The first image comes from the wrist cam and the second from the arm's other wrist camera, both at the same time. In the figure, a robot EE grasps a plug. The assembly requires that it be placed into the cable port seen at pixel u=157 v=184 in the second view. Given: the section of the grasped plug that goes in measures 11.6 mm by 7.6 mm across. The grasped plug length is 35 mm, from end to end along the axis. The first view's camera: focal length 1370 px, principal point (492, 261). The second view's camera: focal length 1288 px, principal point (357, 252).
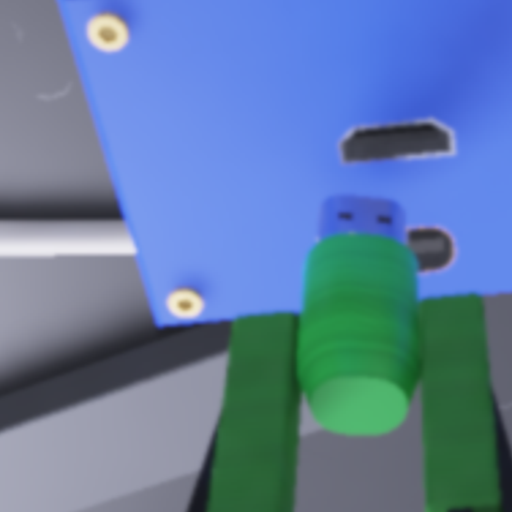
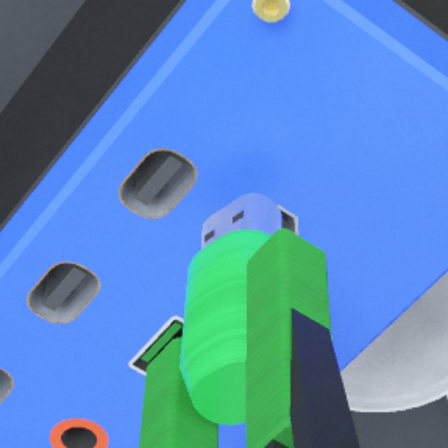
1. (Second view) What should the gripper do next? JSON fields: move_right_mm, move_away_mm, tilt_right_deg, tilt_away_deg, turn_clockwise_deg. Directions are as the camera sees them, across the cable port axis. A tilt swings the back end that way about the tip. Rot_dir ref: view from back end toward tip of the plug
{"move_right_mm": -12.4, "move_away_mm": -1.2, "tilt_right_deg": 0, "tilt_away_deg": 0, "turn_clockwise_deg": -14}

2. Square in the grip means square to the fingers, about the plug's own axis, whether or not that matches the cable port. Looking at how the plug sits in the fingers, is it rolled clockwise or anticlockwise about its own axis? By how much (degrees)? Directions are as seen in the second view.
clockwise, 14°
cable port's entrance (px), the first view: (411, 251)
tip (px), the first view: (362, 218)
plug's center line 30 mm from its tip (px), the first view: (359, 373)
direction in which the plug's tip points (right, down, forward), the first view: [-0.06, -0.63, 0.78]
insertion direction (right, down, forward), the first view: [-0.06, -0.63, 0.78]
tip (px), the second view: (242, 222)
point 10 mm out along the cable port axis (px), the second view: (152, 224)
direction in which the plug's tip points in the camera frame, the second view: [-0.05, -0.60, 0.80]
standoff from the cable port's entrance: 6.1 mm
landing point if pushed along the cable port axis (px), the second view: (243, 198)
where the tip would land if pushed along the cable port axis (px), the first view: (362, 191)

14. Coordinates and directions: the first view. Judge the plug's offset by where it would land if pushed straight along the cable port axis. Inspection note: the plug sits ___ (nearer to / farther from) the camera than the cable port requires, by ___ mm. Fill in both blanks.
Nearer to, 10.5 mm

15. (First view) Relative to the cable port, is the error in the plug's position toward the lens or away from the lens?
Toward the lens
